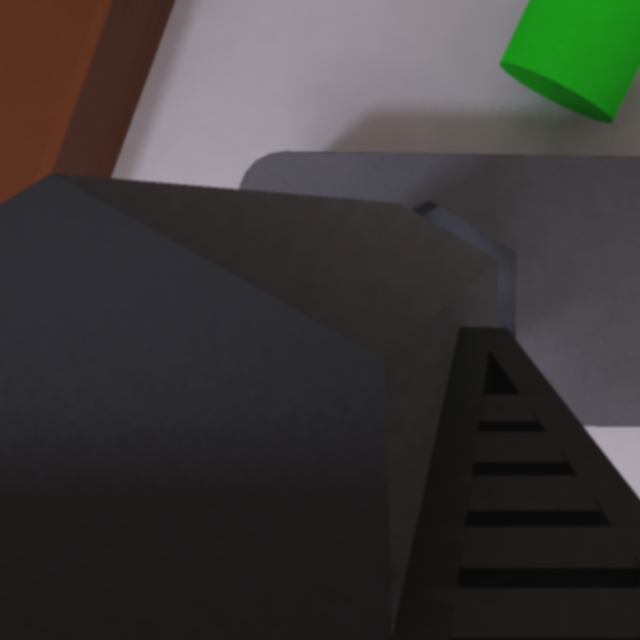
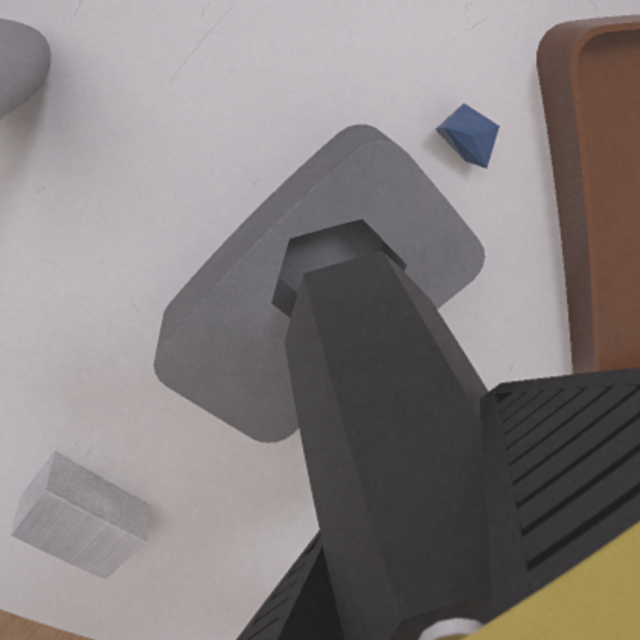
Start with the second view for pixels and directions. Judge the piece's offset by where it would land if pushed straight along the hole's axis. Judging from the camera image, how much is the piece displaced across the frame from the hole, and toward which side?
1 mm toward the right
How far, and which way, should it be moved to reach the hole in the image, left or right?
1 mm left
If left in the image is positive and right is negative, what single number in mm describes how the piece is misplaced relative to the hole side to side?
-1 mm
